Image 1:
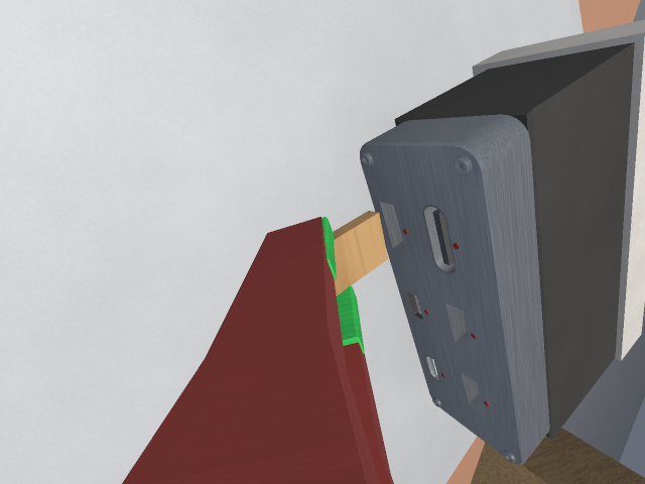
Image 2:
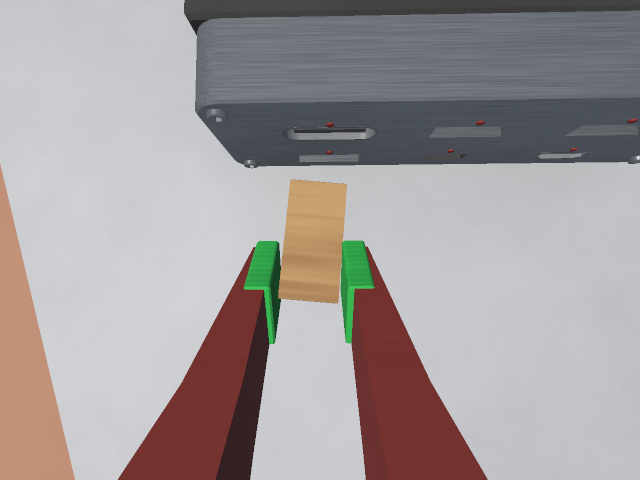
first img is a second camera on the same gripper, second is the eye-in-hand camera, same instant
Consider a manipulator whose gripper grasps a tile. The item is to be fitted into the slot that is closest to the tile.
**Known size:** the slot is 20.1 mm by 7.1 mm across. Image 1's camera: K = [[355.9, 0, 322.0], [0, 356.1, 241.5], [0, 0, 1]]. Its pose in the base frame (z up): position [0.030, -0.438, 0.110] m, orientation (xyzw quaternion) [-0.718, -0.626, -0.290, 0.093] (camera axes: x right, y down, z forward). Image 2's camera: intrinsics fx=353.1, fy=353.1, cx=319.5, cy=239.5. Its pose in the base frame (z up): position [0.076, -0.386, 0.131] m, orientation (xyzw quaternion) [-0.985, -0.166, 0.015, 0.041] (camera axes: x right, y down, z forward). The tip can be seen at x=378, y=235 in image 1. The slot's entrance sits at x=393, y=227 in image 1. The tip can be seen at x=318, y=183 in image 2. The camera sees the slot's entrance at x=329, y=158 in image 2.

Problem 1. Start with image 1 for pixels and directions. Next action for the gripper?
Tilt the tile's tail end 7 degrees away from the viewer, pivoting on its tip. Move the tile 0.0051 m away from the viewer. Then slide it straight in.
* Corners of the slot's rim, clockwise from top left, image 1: x=379, y=201, x=393, y=204, x=406, y=252, x=393, y=248
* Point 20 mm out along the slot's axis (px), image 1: x=351, y=256
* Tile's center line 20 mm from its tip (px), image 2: x=313, y=245
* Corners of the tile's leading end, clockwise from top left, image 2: x=290, y=179, x=347, y=183, x=346, y=188, x=291, y=184
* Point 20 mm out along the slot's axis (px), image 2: x=329, y=218
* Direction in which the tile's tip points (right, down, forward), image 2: [0.08, -0.98, 0.18]
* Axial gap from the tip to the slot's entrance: 0.0095 m
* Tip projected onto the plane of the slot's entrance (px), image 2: x=318, y=154
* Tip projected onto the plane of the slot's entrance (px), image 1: x=398, y=221

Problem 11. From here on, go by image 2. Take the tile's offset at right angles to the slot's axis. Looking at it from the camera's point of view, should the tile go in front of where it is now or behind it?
behind

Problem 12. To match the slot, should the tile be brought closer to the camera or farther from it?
Farther
